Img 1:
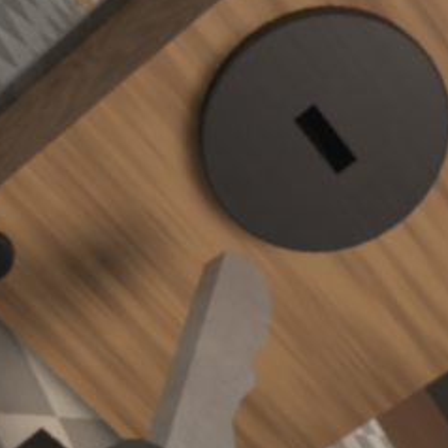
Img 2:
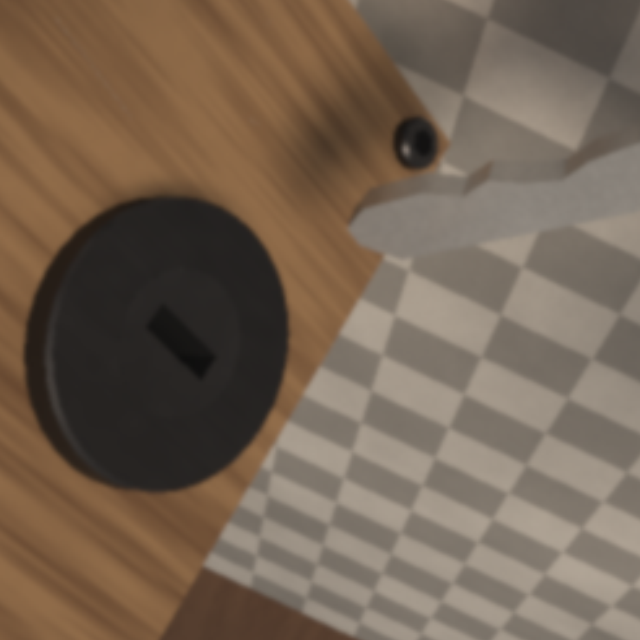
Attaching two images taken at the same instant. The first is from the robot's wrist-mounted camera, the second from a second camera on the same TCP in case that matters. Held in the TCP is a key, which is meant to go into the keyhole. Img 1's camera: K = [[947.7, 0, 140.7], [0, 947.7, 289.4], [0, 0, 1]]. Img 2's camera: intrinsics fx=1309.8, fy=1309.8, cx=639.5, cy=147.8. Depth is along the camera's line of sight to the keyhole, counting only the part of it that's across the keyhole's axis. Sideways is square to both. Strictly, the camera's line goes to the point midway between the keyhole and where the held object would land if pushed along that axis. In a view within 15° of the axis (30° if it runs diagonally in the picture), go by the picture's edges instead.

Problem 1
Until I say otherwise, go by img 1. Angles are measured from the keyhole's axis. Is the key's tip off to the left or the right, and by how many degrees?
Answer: The right, 15°

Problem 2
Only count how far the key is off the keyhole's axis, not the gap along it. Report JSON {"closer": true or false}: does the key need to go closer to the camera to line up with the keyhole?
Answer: {"closer": true}

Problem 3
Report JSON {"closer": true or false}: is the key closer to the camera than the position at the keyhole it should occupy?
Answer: {"closer": false}

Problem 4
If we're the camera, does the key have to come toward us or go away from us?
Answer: toward us

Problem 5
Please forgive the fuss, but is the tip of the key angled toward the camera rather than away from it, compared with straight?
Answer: Yes

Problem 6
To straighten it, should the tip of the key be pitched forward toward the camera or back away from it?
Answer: The tip should be pitched back away from the camera.

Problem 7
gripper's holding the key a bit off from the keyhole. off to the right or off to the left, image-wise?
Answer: to the left
